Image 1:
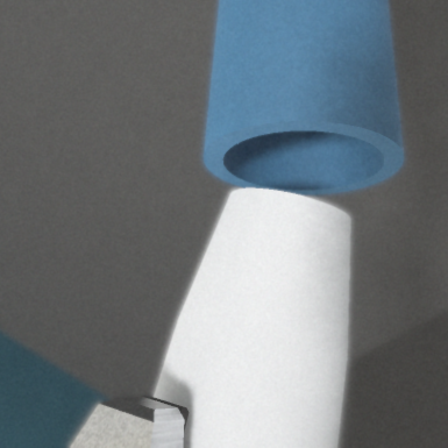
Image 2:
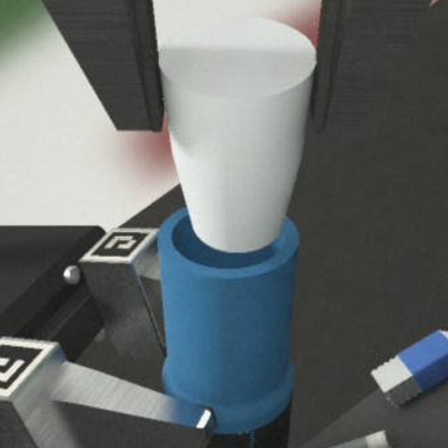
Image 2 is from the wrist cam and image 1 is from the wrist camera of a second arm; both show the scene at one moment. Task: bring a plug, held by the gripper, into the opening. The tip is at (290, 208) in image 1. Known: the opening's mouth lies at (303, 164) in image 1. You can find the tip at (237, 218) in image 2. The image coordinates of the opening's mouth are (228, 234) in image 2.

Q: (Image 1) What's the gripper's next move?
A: Tilt the plug's rear end 11° right and 4° towards the camera, pivoting on its tip. Shift the plug 1.8 mm right and 2.6 mm towards the camera. Then guide it straight in.

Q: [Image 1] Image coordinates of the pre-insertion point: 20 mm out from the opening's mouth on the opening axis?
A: (303, 326)

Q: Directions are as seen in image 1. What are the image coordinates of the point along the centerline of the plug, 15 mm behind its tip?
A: (264, 328)

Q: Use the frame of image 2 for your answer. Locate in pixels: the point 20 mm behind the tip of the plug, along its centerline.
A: (237, 126)

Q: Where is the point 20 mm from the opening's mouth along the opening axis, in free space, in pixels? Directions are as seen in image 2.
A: (228, 136)

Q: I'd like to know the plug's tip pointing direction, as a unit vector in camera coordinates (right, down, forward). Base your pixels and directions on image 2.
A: [-0.01, 0.65, 0.76]

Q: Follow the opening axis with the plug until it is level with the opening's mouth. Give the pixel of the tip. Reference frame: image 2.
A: (237, 242)

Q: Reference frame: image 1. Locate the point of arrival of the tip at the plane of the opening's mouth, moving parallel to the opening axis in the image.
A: (290, 171)
